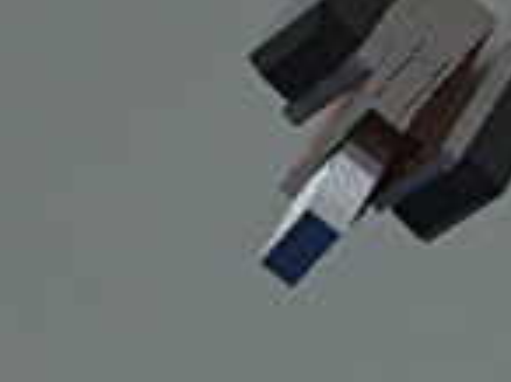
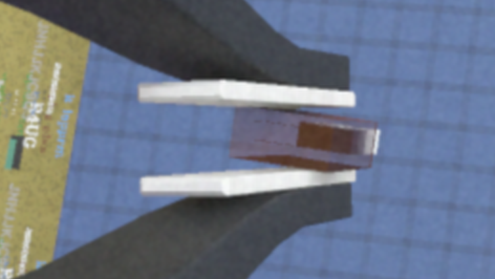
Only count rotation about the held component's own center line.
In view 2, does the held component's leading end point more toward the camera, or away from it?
Away

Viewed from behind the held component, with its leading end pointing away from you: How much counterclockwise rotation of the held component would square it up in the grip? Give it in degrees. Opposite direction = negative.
9.4
